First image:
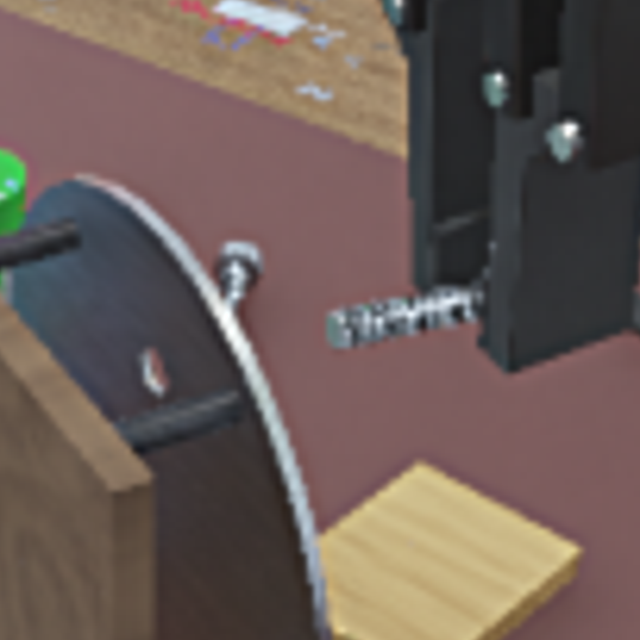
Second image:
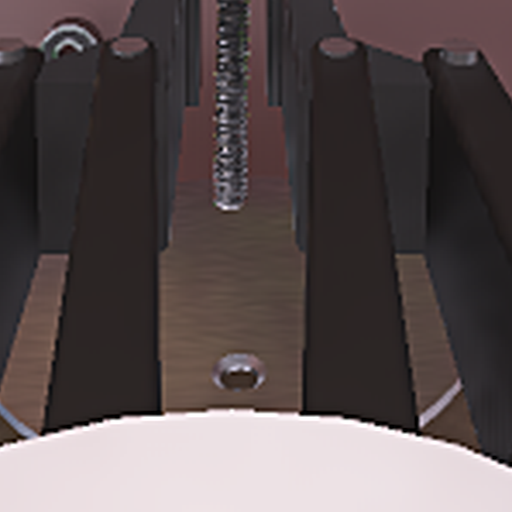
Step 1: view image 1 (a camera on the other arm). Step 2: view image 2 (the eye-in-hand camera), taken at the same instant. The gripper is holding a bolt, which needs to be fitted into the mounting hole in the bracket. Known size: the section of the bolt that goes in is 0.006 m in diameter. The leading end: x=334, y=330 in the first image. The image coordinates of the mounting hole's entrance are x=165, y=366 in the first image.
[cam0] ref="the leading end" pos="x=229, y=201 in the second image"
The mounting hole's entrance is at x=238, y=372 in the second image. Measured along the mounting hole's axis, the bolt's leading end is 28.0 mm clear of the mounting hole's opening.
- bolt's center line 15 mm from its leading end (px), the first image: x=423, y=312
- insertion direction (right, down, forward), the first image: [-0.87, 0.28, -0.40]
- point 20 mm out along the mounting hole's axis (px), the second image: x=234, y=257
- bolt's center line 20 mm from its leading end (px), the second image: x=231, y=84
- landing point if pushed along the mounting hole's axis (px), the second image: x=236, y=359
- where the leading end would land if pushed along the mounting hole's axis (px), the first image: x=163, y=384
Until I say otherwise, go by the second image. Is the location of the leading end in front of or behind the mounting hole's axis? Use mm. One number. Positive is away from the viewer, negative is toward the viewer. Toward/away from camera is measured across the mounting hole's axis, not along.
3.4
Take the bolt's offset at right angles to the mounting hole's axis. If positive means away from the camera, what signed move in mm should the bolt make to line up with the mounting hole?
-3.4 mm
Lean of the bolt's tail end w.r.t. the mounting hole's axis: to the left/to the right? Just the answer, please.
right
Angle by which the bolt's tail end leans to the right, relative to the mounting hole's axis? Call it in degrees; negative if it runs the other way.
3
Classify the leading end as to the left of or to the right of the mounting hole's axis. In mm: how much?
0.4 mm left
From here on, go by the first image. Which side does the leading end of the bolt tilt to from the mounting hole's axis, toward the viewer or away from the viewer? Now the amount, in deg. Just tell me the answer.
0°
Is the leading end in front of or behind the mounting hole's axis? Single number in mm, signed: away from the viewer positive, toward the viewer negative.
2.5
